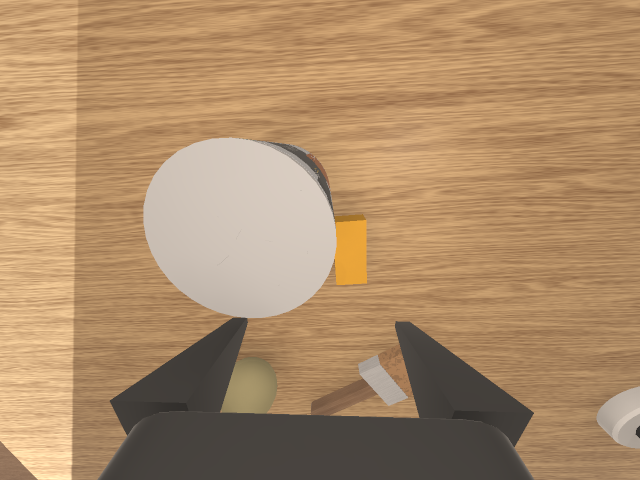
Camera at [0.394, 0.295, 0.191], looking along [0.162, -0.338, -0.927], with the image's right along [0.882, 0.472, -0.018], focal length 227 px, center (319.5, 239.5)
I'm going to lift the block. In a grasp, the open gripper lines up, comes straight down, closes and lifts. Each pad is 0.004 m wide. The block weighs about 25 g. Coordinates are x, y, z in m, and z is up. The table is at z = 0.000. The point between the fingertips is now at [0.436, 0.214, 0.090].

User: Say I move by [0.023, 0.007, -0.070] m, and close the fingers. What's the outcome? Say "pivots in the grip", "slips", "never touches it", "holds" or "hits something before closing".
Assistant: never touches it
